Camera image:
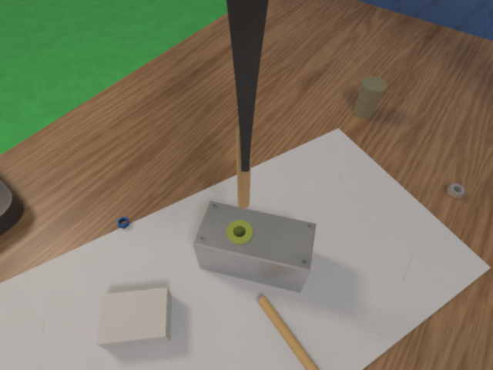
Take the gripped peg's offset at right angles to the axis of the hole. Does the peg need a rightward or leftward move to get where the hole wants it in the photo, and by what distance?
Leftward, 3.0 mm
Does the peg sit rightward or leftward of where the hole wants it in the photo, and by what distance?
Rightward, 3.0 mm
